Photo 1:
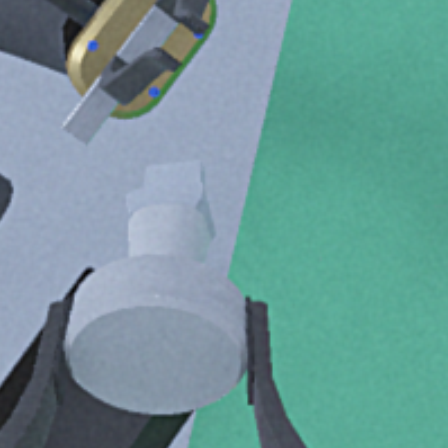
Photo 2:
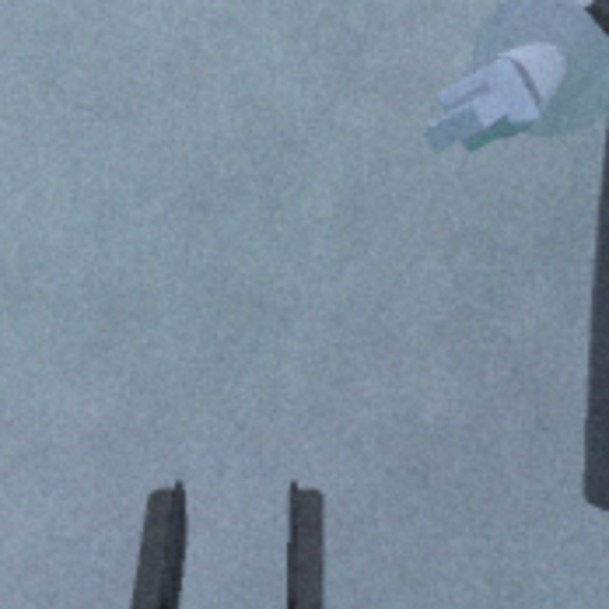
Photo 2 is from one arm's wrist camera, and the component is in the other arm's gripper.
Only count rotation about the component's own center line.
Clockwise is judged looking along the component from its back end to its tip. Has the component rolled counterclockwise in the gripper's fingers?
yes
